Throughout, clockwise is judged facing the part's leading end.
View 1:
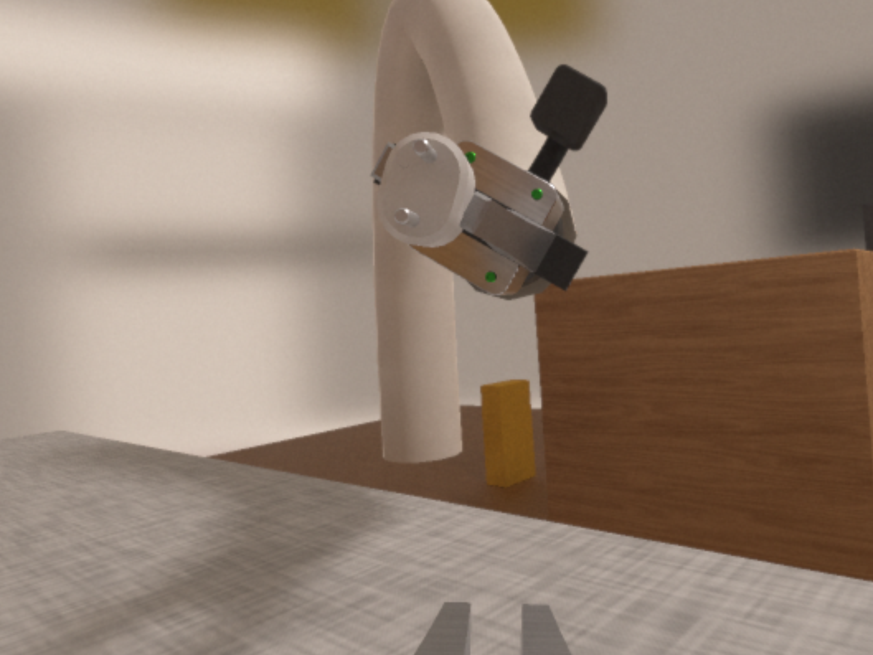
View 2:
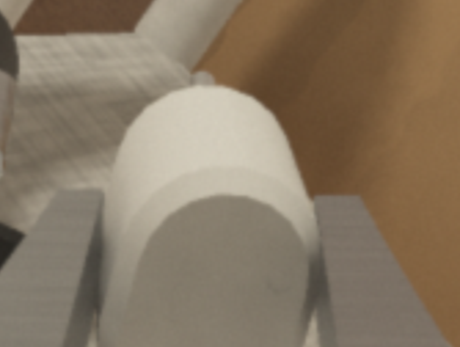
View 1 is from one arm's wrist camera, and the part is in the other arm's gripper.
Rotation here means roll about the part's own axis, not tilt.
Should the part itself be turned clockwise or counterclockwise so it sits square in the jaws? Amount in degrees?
Clockwise, 14 deg
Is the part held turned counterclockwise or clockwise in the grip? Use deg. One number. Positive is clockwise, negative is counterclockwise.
-14
